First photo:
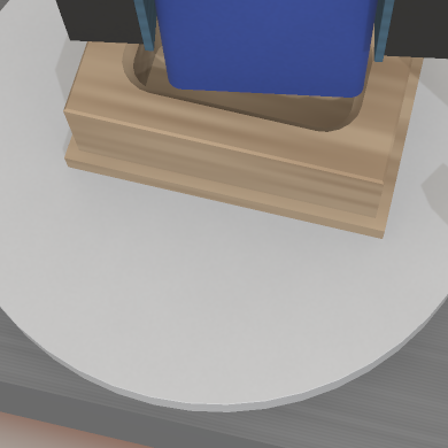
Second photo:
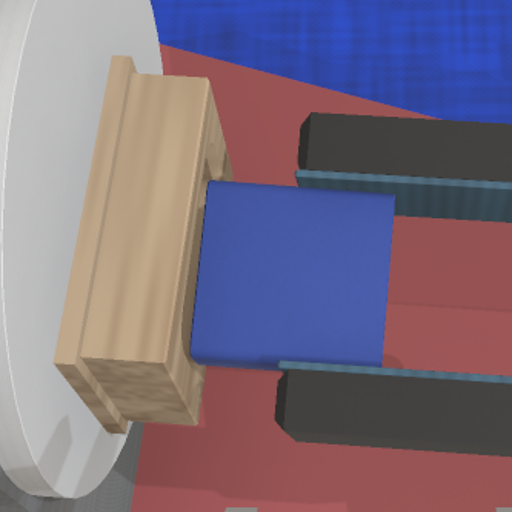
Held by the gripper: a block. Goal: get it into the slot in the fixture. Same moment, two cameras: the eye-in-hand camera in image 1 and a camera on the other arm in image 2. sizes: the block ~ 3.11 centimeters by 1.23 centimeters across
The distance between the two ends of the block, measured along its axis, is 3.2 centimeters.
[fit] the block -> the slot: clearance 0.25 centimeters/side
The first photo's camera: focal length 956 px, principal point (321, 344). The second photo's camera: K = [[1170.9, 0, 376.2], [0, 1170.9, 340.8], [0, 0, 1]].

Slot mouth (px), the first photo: (248, 57)
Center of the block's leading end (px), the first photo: (267, 61)
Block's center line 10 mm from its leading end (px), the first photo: (267, 21)
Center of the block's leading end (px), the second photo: (203, 273)
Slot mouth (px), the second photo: (203, 257)
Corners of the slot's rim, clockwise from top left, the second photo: (210, 141), (223, 189), (197, 370), (181, 334)
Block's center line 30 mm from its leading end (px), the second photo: (375, 286)
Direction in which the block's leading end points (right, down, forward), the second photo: [-1.00, -0.08, 0.01]
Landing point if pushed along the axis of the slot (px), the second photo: (201, 273)
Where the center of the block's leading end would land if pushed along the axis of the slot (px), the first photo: (267, 62)
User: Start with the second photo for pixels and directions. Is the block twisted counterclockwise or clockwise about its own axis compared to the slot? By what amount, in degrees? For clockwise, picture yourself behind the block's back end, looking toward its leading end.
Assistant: Counterclockwise, 11 degrees
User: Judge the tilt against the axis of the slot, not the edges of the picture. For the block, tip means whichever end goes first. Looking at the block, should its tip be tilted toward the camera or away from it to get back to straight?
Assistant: away
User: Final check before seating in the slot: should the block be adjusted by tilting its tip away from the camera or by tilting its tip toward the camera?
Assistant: It should be adjusted by tilting its tip 2° away from the camera.
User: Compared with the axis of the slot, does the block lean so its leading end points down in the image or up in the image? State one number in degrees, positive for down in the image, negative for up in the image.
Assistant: -1
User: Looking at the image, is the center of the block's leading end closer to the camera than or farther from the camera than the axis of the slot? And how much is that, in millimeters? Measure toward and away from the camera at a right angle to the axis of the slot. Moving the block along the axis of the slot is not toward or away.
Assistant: Closer, 1.4 mm
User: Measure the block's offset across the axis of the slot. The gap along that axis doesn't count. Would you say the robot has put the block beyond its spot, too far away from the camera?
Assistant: No
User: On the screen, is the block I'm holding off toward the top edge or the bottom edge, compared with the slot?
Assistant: bottom
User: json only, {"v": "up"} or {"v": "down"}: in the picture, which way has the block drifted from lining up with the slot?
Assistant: {"v": "down"}
